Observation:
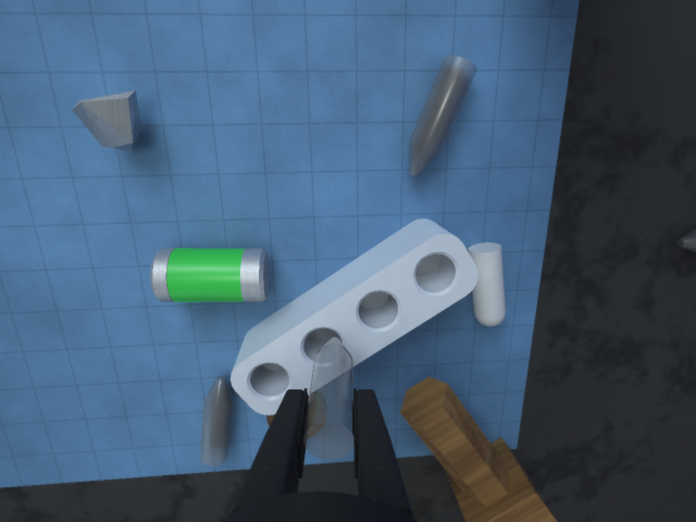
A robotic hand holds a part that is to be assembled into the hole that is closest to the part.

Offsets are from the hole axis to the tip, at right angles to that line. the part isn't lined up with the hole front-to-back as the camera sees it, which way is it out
forward, toward the camera
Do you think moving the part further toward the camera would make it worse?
Yes
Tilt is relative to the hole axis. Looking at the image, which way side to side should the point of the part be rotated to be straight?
Left
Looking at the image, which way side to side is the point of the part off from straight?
Right
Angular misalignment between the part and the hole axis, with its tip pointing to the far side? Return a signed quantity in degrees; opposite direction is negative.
-6
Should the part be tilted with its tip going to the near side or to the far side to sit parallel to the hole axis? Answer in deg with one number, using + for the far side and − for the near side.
6
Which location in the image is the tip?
(334, 341)
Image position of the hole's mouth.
(323, 347)
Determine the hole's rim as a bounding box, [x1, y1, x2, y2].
[303, 329, 343, 364]
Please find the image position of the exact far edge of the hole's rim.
(324, 364)
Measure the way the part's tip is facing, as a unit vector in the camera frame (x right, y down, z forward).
[0.00, -0.40, 0.92]
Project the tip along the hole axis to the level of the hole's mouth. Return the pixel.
(333, 331)
